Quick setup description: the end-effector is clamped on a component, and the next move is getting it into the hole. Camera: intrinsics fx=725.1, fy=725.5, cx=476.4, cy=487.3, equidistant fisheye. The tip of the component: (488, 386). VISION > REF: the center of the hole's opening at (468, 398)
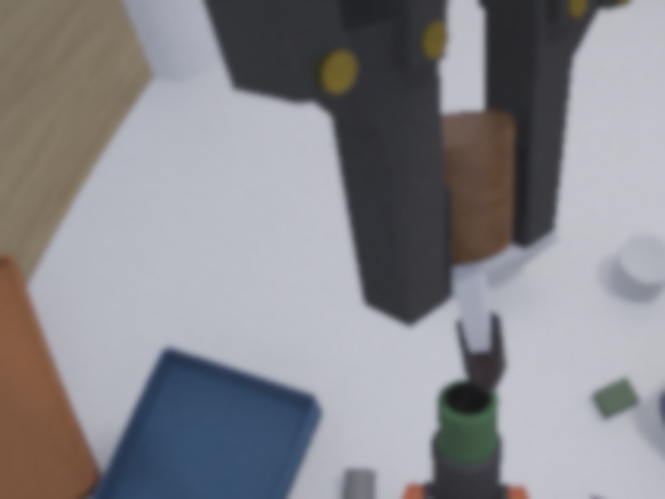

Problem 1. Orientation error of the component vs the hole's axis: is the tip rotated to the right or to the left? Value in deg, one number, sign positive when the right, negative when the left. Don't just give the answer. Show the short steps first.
Tip at (488, 386)
30 mm back along its center line: (464, 241)
If it were straight, that would be at (495, 251)
The difference has a component of 31.0 px to the left
At about 6.21 px/mm, that's 31.0 / 6.21 = 5.0 mm
Its back end leans asin(5.0 / 30) = 10° that way, so its tip points to the right
Final answer: 10
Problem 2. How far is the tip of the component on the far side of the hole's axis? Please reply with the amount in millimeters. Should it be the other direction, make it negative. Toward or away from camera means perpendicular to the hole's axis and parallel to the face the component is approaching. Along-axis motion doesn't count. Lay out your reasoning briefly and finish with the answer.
Tip at (488, 386), hole at (468, 398)
Gap along the axis ≈ 5.0 mm
Pushed straight in, it lands at (487, 405)
Its miss has a component of 6.3 px nearer to the camera
Scale that way ≈ 3.65 px/mm
Offset = 6.3 / 3.65 = 1.7 mm
Final answer: -1.7
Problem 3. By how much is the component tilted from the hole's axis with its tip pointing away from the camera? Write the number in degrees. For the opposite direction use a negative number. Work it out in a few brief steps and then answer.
If it were straight, the component would be seen about 46° from end-on
It's seen about 54° from end-on
Its back end leans 54 - 46 = 8° further from the camera, so its tip points nearer to the camera
Final answer: -8
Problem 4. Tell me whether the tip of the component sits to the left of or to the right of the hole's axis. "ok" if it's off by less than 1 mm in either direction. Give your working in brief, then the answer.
Tip at (488, 386), hole at (468, 398)
Gap along the axis ≈ 5.0 mm
Pushed straight in, it lands at (487, 405)
Its miss has a component of 19.7 px to the right
Scale that way ≈ 5.19 px/mm
Offset = 19.7 / 5.19 = 3.8 mm
Final answer: Right
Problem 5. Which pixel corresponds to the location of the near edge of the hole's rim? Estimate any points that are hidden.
(467, 415)
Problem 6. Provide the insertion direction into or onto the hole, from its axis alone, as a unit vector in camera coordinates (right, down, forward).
[-0.03, 0.62, 0.78]
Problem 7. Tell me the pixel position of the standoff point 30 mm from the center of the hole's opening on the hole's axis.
(471, 270)
